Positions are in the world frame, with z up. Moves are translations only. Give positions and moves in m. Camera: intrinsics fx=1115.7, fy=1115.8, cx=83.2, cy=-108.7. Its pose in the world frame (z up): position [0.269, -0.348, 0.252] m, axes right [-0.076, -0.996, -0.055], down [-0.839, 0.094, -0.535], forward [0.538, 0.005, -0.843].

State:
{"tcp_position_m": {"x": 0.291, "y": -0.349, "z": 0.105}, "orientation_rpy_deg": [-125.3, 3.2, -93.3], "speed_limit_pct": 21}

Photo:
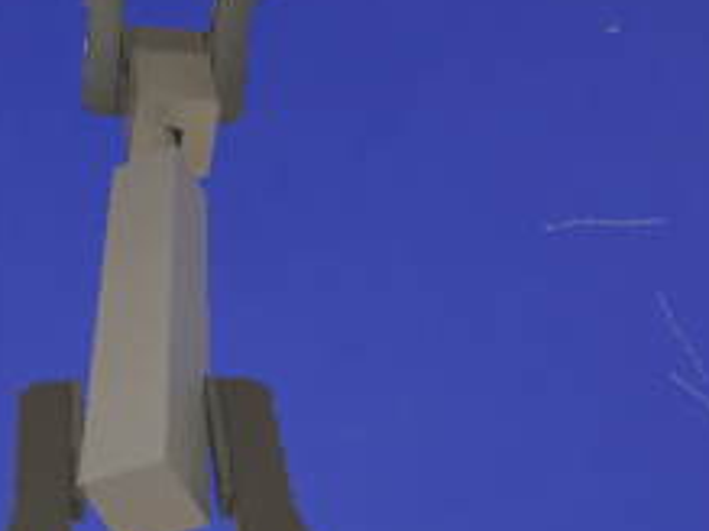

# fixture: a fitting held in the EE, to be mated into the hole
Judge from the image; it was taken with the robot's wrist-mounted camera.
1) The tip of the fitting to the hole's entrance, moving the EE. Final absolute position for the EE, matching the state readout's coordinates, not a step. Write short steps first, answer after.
Now at {"x": 0.291, "y": -0.349, "z": 0.105}
Move by {"x": 0.000, "y": -0.002, "z": -0.003}
x: 0.291 + 0.000 = 0.291
y: -0.349 - 0.002 = -0.351
z: 0.105 - 0.003 = 0.102
Final answer: {"x": 0.291, "y": -0.351, "z": 0.102}
